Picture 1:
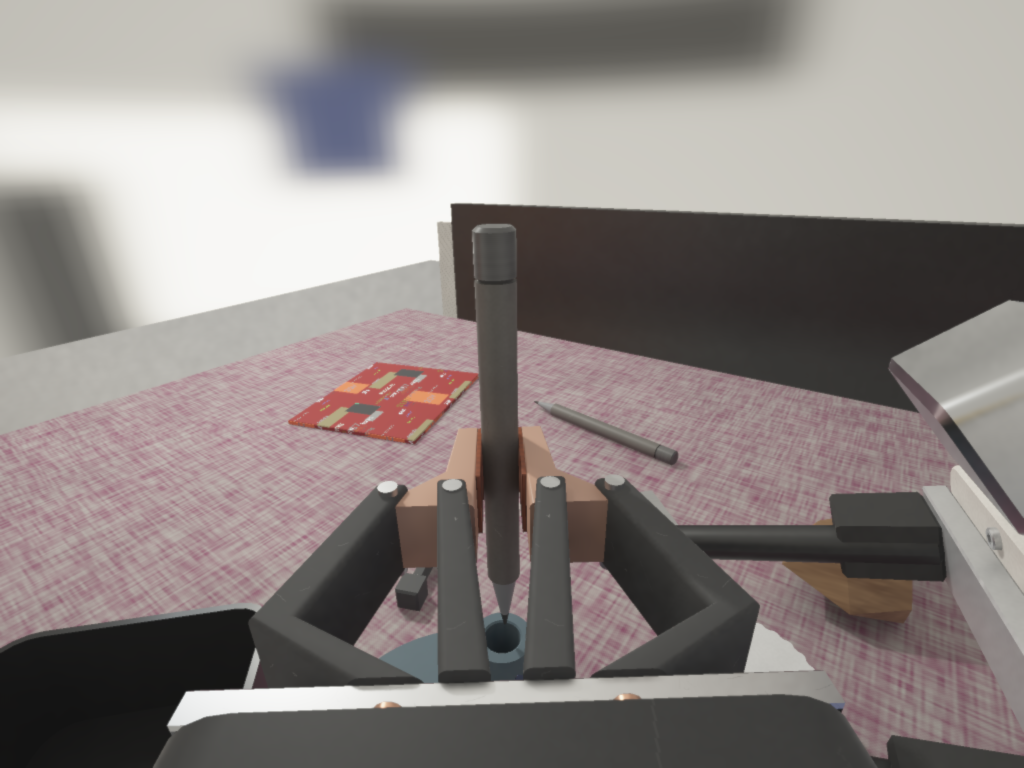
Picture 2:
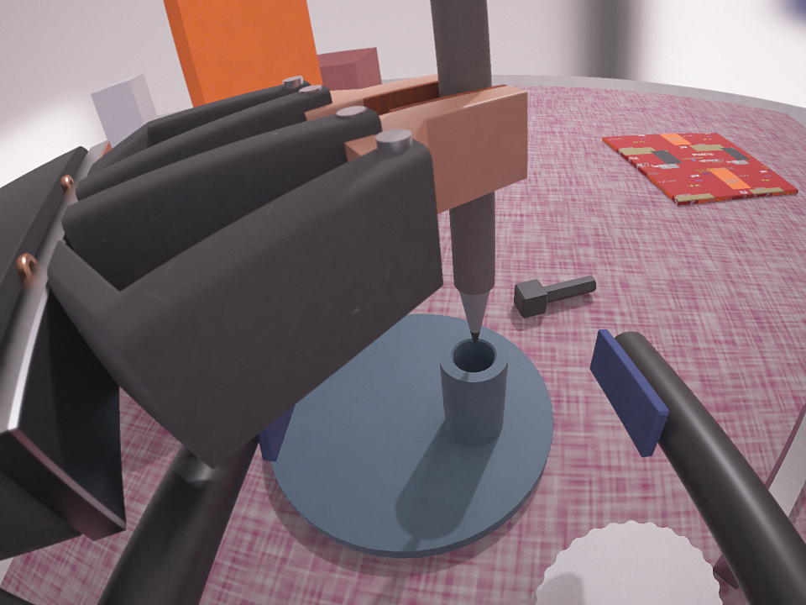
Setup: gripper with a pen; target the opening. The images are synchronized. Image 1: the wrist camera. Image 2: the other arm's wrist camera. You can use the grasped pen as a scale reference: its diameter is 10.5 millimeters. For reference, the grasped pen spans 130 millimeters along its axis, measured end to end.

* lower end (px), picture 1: [505, 623]
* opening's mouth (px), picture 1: [502, 636]
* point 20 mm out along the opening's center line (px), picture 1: [500, 593]
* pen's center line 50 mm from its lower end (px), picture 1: [501, 503]
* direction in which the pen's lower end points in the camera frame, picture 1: [0.02, 0.91, 0.41]
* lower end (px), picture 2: [475, 342]
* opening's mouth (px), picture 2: [473, 354]
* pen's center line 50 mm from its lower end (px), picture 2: [471, 184]
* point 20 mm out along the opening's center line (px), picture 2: [472, 305]
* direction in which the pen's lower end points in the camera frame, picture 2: [0.12, 0.75, 0.65]
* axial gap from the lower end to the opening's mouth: 6.3 mm
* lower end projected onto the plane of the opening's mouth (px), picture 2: [475, 357]
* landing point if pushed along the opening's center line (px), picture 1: [505, 636]
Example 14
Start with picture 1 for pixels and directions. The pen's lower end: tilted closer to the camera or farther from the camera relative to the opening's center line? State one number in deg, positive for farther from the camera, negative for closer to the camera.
0
